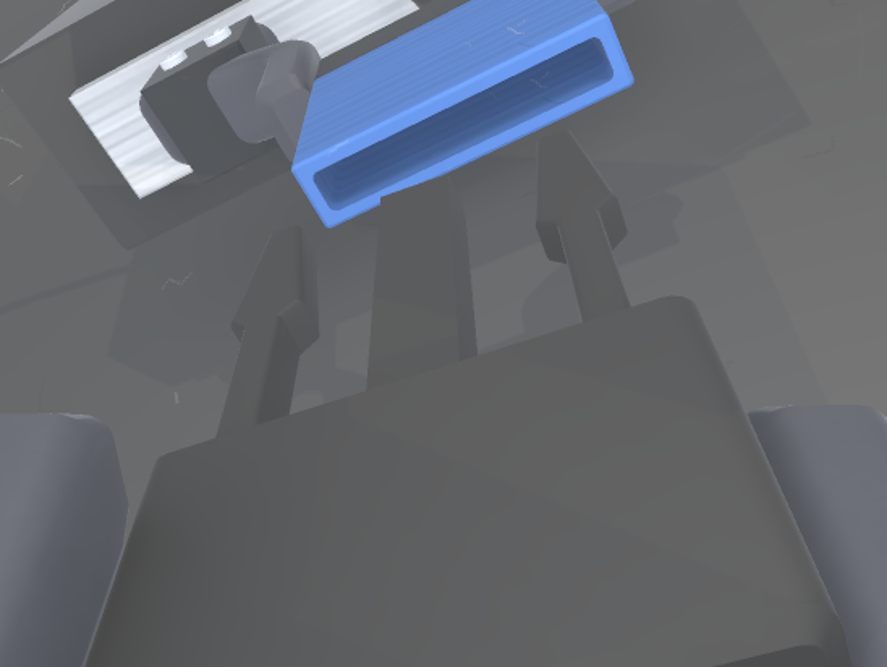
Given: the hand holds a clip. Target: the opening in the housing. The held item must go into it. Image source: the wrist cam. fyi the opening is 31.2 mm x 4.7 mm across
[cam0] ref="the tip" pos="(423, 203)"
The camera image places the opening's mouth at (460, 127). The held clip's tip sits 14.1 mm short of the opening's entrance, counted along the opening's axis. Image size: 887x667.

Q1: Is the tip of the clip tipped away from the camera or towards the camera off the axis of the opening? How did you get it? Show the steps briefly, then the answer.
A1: Tip at (423, 203)
30 mm back along its center line: (425, 428)
If it were straight, that would be at (433, 408)
The difference has a component of 18.8 px away from the camera
At about 13.58 px/mm, that's 18.8 / 13.58 = 1.4 mm
Its tail end leans asin(1.4 / 30) = 3° that way, so its tip points towards the camera
Answer: towards
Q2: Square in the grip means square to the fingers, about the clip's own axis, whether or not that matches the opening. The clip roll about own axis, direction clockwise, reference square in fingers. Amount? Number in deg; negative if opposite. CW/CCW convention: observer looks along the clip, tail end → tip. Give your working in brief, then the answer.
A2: Across its tip, its midline runs from (277, 254) to (577, 150)
Square in the fingers, that would run from (262, 204) to (583, 202)
So it's rolled about 21° counterclockwise
Answer: -21
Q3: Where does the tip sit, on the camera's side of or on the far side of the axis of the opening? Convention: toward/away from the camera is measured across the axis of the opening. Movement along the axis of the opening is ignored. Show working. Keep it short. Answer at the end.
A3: Tip at (423, 203), opening at (460, 127)
Gap along the axis ≈ 14.1 mm
Pushed straight in, it lands at (420, 145)
Its miss has a component of 13.9 px away from the camera
Scale that way ≈ 9.64 px/mm
Offset = 13.9 / 9.64 = 1.4 mm
Answer: far side
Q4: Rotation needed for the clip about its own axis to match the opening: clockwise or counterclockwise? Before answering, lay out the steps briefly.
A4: Across its tip, its midline runs from (277, 254) to (577, 150)
Matched to the opening, that would run from (284, 266) to (572, 136)
So it's rolled about 6° clockwise
Answer: counterclockwise
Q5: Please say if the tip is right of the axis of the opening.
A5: no
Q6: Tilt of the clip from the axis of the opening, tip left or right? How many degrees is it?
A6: 1° right
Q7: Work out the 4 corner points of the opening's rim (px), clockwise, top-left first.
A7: (309, 175), (598, 34), (616, 78), (332, 213)
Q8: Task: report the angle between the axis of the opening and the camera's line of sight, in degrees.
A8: 20
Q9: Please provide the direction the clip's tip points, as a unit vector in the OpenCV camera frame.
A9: [-0.02, -0.53, 0.85]
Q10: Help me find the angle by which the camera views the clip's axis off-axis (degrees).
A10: 27
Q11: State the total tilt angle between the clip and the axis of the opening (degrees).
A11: 3
